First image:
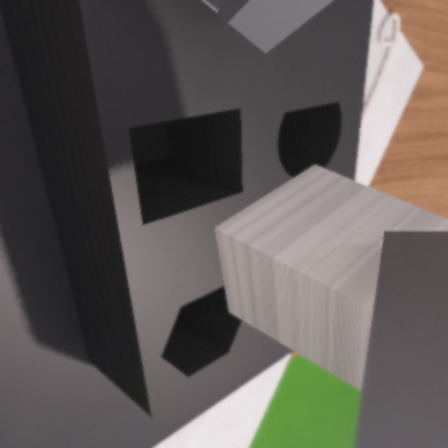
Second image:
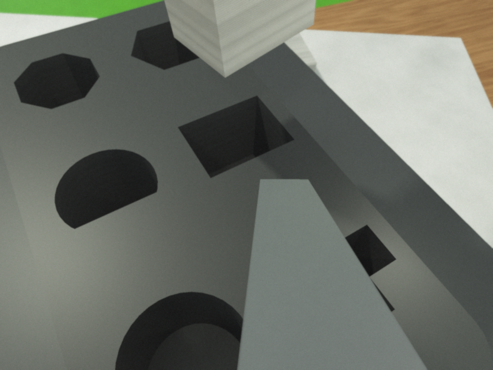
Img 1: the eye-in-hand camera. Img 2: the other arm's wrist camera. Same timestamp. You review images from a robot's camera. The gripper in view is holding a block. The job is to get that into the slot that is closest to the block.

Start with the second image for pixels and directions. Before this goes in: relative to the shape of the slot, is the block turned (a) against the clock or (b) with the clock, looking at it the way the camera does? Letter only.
a

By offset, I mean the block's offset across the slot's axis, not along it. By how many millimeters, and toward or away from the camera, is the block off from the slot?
8 mm away from the camera.

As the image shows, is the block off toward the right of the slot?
Yes

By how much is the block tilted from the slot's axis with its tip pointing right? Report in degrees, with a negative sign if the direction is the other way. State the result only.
6

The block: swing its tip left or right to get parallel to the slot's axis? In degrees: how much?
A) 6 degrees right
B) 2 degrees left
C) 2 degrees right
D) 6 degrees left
D
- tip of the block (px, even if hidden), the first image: (270, 235)
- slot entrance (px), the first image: (193, 164)
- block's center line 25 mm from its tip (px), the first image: (351, 276)
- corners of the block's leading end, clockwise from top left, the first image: (215, 227), (311, 167), (311, 241), (228, 307)
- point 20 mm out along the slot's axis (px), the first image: (240, 186)
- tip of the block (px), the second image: (243, 32)
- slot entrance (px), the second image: (235, 133)
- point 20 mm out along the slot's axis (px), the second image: (235, 94)
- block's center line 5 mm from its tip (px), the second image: (242, 18)
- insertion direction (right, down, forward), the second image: [-0.03, 0.55, 0.83]
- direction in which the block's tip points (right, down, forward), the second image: [0.07, 0.55, 0.83]
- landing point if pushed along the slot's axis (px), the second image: (241, 118)
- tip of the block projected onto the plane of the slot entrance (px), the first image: (177, 187)
